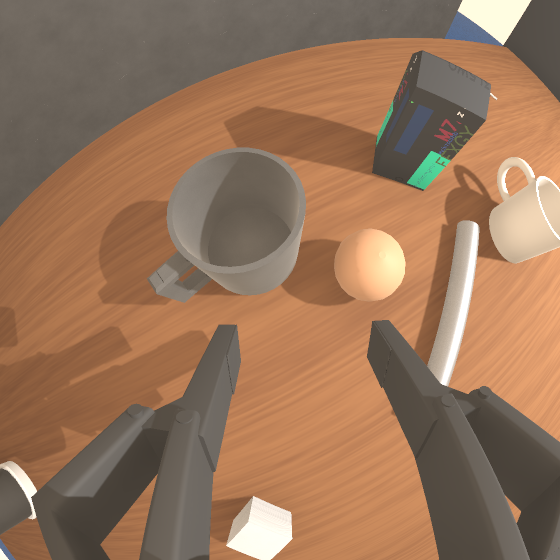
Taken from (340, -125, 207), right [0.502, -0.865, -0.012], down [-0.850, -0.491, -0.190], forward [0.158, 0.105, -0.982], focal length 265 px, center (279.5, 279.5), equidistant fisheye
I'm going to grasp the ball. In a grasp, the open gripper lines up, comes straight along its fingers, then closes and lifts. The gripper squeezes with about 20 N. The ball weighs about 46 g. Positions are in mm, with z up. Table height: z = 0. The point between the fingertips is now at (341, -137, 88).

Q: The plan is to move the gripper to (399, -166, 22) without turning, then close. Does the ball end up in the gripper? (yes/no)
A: yes
